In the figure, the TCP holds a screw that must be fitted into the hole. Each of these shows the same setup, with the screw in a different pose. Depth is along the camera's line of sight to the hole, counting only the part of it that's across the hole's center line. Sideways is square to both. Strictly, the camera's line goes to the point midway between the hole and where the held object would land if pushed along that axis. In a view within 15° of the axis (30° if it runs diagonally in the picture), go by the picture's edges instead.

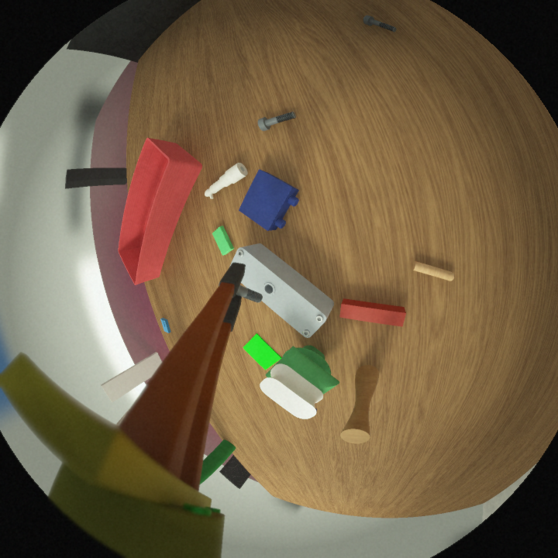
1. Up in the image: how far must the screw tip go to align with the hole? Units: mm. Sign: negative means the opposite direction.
2.0
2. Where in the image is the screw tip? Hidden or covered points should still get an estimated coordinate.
(259, 298)

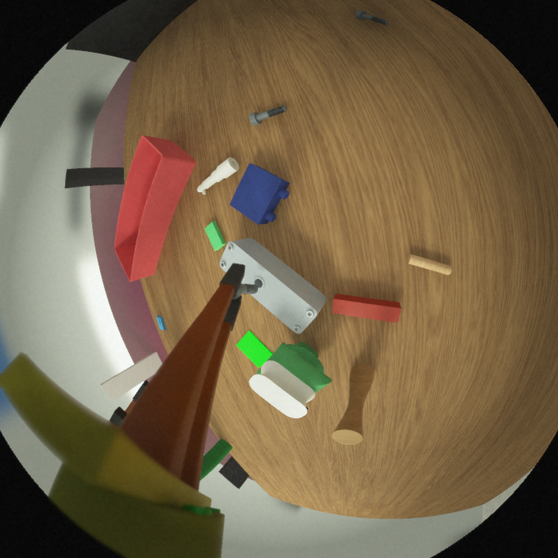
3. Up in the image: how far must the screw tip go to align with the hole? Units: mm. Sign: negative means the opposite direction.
2.6
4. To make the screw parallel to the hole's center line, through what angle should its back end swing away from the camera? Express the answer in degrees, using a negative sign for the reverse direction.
14
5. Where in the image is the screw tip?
(254, 289)
